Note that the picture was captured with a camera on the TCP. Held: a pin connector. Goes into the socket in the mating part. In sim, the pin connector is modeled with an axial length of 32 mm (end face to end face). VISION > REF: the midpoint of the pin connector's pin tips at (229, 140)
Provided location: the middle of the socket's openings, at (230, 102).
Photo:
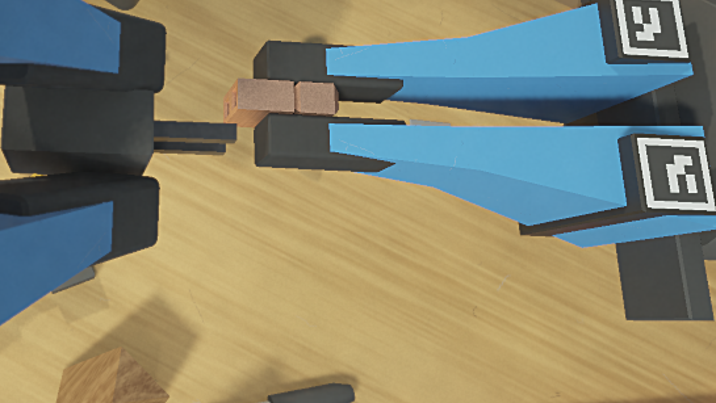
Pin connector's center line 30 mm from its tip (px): (24, 132)
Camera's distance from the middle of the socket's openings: 17.6 cm
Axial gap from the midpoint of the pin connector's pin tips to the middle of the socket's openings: 13.9 mm
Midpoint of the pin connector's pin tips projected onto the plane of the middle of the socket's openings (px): (322, 145)
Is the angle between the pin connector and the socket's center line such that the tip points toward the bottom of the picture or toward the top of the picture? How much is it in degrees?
Up, 1°
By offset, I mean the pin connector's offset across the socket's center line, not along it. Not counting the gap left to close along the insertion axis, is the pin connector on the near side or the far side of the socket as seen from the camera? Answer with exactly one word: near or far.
near
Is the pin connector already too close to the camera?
Yes
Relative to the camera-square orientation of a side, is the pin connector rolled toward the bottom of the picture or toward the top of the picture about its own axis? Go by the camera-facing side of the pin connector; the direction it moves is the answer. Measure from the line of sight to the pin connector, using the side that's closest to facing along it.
Up
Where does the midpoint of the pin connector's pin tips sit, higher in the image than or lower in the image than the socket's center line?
Lower
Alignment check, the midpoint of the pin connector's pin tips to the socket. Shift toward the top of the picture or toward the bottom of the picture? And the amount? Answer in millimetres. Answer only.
Up, 6.8 mm
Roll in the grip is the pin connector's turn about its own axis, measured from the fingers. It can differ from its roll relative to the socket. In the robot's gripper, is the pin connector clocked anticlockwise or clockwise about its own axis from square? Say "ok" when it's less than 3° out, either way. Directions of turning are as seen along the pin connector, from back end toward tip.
Anticlockwise
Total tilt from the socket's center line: 1°
